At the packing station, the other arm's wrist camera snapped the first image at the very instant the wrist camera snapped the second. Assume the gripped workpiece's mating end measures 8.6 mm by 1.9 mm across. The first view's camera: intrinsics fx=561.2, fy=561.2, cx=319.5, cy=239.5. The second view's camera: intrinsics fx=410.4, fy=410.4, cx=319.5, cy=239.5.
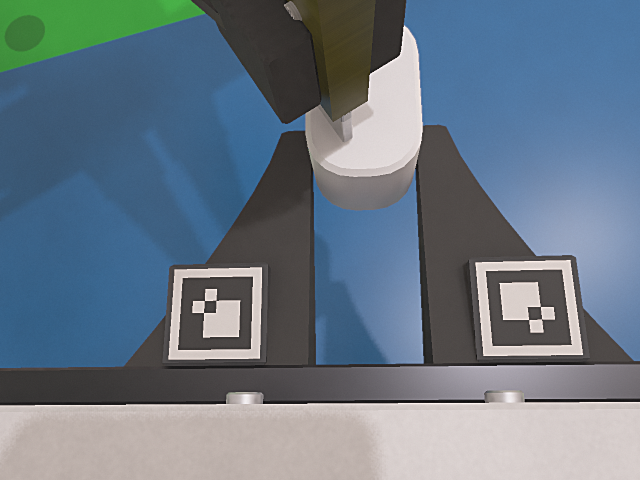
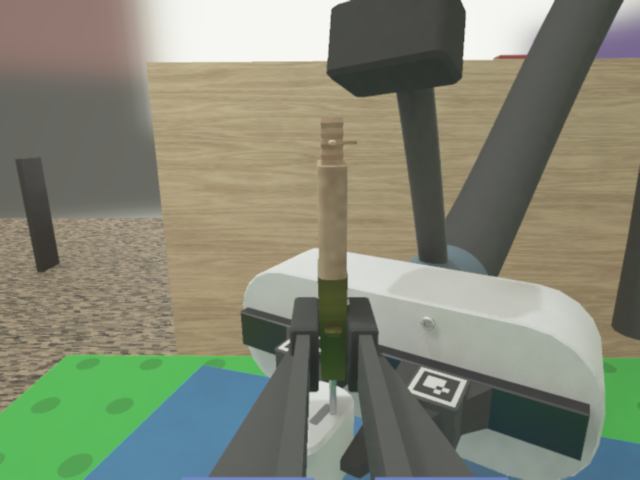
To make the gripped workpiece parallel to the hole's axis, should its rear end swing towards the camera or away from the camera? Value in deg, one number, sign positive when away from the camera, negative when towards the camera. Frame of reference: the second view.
+1
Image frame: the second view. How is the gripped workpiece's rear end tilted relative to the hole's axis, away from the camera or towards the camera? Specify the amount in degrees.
1° towards
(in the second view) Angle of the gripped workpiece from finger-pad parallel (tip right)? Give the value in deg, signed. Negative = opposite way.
+1
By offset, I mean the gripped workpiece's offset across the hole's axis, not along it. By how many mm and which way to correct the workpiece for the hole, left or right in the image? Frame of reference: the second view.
3.0 mm left
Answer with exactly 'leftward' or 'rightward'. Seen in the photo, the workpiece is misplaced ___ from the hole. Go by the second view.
rightward
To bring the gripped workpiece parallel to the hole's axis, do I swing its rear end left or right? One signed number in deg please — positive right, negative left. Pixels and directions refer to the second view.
+1
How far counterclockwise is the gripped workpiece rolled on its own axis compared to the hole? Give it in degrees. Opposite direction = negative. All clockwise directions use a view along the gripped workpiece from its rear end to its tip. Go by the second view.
+32
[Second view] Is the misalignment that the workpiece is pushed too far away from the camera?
Yes
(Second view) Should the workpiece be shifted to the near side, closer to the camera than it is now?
Yes
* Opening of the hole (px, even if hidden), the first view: (339, 98)
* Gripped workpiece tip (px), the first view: (335, 122)
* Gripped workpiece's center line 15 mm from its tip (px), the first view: (329, 71)
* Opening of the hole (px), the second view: (321, 413)
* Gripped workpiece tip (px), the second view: (332, 404)
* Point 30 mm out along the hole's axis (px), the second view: (321, 311)
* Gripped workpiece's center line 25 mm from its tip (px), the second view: (332, 323)
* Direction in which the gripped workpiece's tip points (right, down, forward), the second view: [0.01, 0.96, 0.28]
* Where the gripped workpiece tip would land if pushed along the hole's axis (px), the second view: (332, 405)
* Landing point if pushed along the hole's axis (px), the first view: (335, 122)
